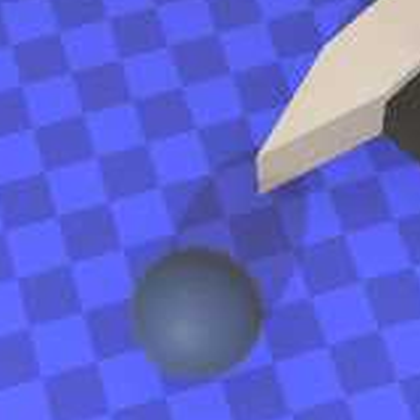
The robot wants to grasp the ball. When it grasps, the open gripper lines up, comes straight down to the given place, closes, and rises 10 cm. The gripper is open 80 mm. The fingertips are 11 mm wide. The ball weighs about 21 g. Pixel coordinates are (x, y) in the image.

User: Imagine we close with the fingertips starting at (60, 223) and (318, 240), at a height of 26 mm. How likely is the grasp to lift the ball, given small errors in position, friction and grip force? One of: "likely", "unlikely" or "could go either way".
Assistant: unlikely
